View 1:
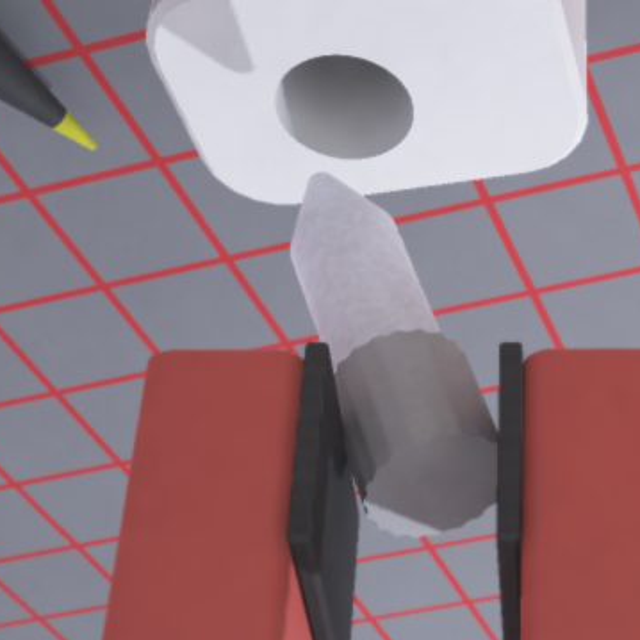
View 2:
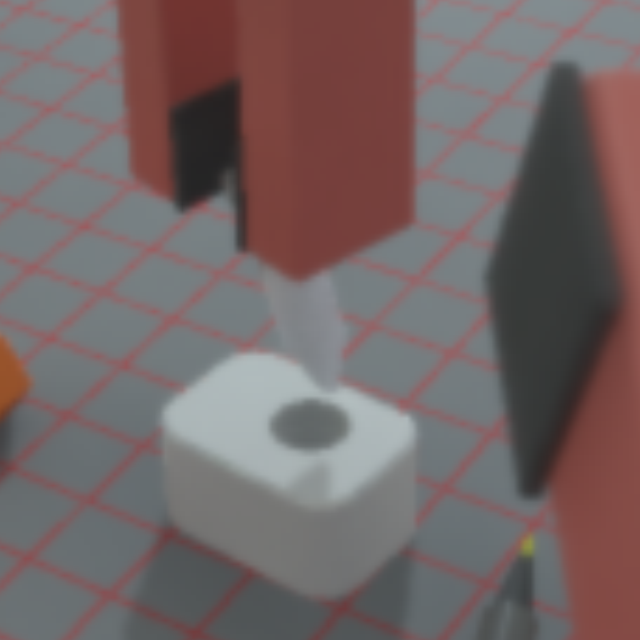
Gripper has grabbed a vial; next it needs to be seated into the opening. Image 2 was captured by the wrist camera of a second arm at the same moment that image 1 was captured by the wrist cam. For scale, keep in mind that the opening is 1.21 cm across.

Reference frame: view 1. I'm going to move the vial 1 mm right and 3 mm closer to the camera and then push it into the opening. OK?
Not yet. Tilt the vial's tail end 17.7° left and 7.3° farther from the camera, pivoting on its tip. Then make that move, and guide it straight in.
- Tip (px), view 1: (320,182)
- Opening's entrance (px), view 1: (344,108)
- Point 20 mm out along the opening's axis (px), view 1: (328,278)
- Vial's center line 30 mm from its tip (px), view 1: (415,427)
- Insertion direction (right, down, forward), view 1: [-0.03, -0.83, 0.56]
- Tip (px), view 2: (331,389)
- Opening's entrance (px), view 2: (310,424)
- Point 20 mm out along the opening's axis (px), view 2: (307,317)
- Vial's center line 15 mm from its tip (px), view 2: (302,300)
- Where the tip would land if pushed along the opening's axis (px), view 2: (331,423)
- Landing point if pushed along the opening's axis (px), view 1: (325,130)
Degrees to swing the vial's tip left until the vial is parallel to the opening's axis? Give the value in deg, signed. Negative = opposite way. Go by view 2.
14.8
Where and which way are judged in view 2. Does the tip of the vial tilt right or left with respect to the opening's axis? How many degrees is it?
Right, 14.8°
